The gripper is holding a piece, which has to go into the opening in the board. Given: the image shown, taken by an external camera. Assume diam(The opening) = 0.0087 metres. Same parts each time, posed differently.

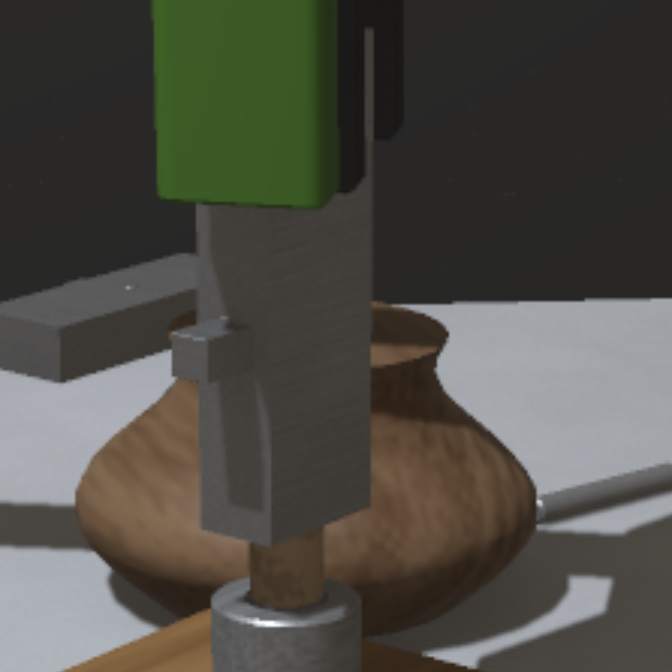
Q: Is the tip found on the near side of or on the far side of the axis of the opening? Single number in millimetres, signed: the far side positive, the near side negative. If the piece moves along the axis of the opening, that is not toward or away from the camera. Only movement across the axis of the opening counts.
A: 0.3

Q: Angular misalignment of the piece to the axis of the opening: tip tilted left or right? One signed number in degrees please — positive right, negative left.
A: 0

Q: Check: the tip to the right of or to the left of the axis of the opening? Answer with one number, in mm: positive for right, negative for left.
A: 0.1
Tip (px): (286, 595)
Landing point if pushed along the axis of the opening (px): (286, 596)
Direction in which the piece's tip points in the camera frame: [-0.06, 0.92, 0.38]
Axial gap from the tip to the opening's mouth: 0.2 mm

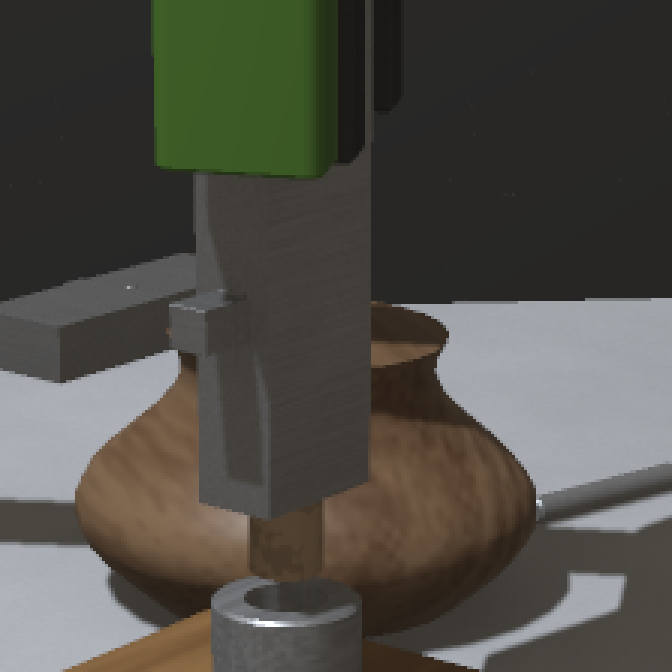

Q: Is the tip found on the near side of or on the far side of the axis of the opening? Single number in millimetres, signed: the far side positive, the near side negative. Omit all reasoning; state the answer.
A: 0.0

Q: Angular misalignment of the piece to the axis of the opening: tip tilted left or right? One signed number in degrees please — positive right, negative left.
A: 0

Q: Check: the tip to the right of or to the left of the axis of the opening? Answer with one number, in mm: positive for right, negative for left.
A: 0.0
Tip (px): (286, 569)
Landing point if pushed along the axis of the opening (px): (286, 597)
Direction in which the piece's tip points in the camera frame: [-0.05, 0.92, 0.38]
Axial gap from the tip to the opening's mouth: 3.0 mm

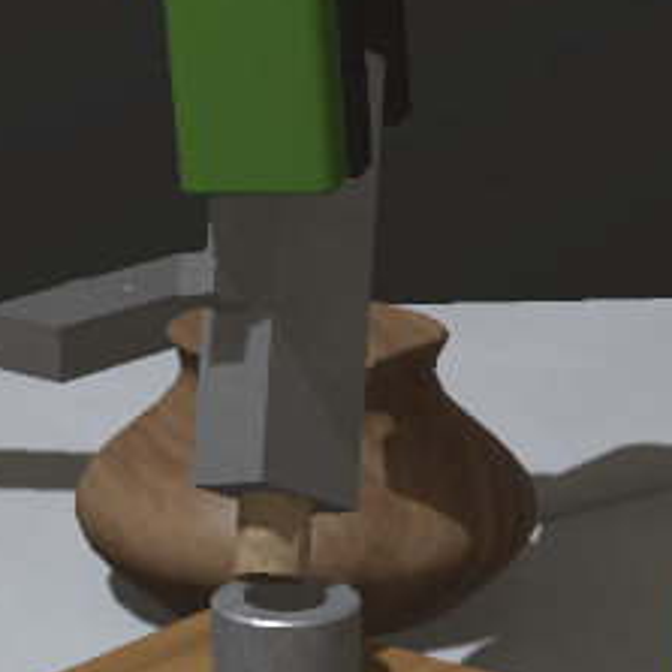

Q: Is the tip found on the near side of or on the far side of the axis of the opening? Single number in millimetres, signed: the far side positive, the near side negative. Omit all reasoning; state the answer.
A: 0.3

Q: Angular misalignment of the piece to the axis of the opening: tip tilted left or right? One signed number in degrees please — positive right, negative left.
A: -4

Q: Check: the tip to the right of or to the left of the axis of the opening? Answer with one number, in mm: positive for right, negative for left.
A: -1.6
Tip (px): (270, 579)
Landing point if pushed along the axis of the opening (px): (270, 596)
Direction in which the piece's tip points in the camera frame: [-0.04, 0.99, -0.12]
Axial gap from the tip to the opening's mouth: 1.9 mm

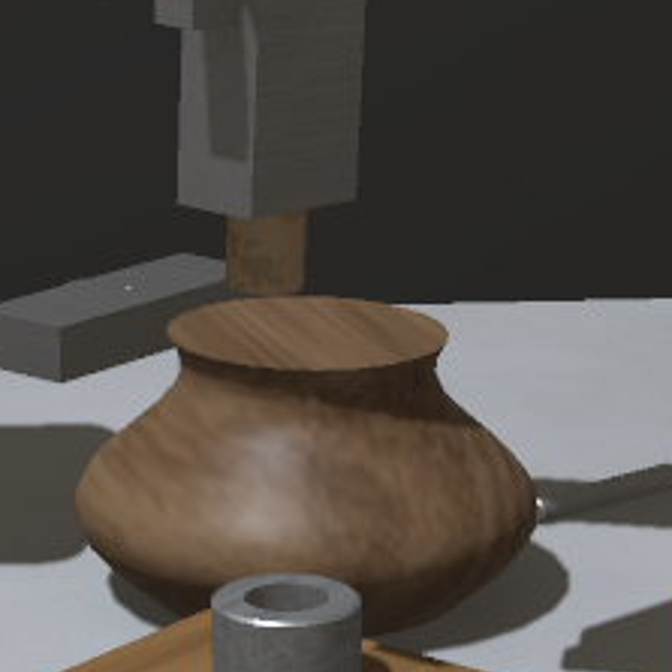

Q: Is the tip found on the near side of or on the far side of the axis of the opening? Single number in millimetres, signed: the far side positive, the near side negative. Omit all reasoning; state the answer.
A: -3.2

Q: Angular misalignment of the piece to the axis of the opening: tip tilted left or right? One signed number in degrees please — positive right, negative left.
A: -3

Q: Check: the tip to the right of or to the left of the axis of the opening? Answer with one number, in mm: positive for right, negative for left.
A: -2.0
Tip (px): (264, 286)
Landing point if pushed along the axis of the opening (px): (266, 608)
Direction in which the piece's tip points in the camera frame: [-0.10, 0.93, 0.35]
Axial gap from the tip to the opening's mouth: 33.5 mm

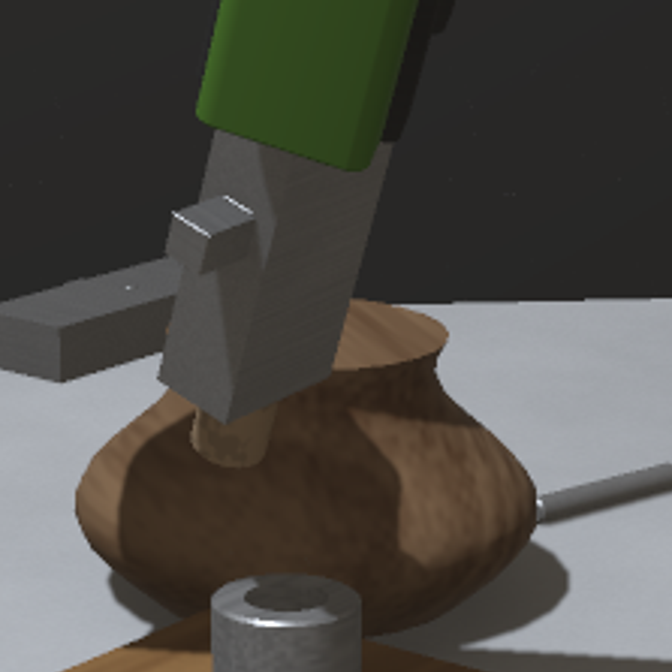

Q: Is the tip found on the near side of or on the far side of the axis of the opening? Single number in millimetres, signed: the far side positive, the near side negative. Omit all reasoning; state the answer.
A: 1.0

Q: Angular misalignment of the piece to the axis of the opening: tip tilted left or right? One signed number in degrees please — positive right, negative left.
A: -13

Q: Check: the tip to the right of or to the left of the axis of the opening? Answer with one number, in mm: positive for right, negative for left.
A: -5.8
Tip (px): (227, 447)
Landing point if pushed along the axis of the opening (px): (229, 593)
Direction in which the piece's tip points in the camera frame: [-0.31, 0.77, 0.56]
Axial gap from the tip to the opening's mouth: 15.8 mm
